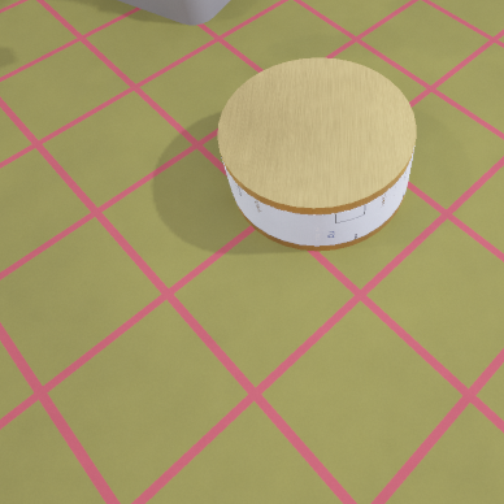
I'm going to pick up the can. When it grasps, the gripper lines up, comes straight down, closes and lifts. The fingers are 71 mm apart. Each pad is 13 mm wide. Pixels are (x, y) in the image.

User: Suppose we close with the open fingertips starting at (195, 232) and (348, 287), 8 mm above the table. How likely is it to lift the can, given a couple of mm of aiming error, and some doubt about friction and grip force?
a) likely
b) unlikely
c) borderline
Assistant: b
